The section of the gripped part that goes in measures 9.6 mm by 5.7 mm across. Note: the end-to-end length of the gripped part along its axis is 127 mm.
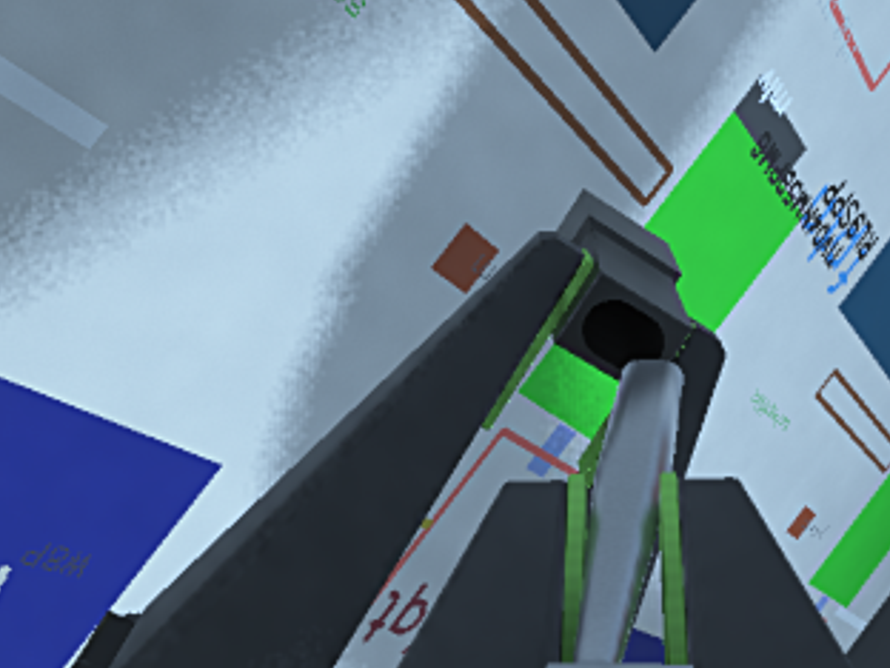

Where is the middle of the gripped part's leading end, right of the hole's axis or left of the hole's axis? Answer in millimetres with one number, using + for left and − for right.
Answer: -3.3

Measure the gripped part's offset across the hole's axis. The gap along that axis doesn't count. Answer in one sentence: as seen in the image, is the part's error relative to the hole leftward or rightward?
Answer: Its error is rightward.

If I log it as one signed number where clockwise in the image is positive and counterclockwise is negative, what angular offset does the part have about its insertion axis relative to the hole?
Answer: -34°

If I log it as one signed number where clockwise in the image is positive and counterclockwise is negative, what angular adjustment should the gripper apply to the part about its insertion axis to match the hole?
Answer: 34°

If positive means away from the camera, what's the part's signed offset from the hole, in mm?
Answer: +3.7 mm

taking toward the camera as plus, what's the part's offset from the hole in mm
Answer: -3.7 mm

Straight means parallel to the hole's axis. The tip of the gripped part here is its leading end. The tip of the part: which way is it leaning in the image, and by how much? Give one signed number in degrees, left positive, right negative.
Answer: -8°
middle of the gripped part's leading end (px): (653, 369)
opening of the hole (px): (623, 336)
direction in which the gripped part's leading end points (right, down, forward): [-0.02, -0.36, 0.93]
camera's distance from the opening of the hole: 21.4 cm
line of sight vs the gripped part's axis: 19°
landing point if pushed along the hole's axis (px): (649, 352)
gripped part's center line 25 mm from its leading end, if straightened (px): (668, 423)
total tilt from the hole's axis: 8°
